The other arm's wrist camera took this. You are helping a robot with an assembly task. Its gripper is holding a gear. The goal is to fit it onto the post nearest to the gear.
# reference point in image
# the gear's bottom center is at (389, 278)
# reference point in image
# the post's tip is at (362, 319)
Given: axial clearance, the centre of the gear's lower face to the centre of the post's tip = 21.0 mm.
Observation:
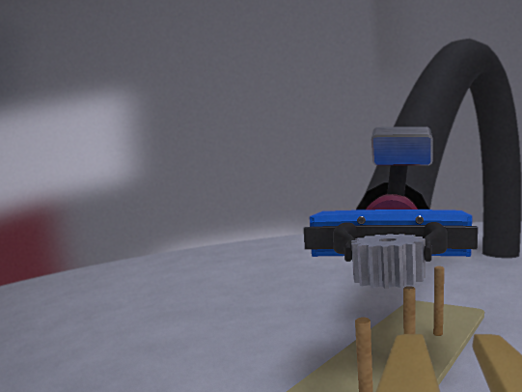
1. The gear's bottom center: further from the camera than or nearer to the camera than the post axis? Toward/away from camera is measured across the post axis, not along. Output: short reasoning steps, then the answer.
Bottom at (389, 278), post at (362, 319)
Gap along the axis ≈ 21.0 mm
Pushed straight on, it lands at (390, 320)
Its miss has a component of 2.3 px nearer to the camera
Scale that way ≈ 0.73 px/mm
Offset = 2.3 / 0.73 = 3.2 mm
Answer: nearer
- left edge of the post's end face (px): (356, 319)
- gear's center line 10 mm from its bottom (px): (388, 256)
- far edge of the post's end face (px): (362, 317)
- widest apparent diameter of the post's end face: 12 px
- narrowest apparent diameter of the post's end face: 4 px
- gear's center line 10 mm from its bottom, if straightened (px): (388, 256)
